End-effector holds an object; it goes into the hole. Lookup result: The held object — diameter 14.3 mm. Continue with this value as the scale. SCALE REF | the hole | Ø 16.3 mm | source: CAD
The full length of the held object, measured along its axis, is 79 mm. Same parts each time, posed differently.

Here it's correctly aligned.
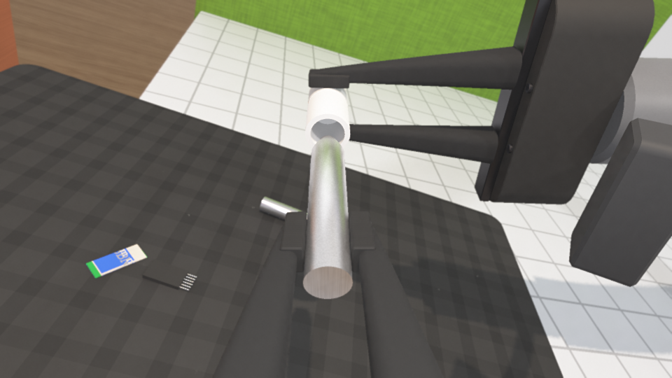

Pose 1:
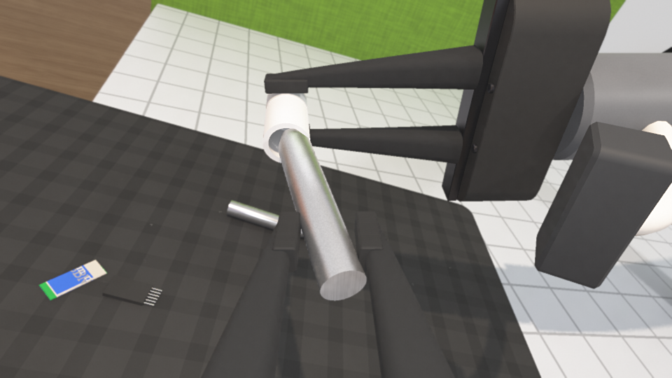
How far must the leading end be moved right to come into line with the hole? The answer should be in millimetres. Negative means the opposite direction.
-2

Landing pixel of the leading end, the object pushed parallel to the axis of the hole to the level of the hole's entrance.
[290, 135]

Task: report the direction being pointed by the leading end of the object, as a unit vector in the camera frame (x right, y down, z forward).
[-0.28, -0.64, 0.71]
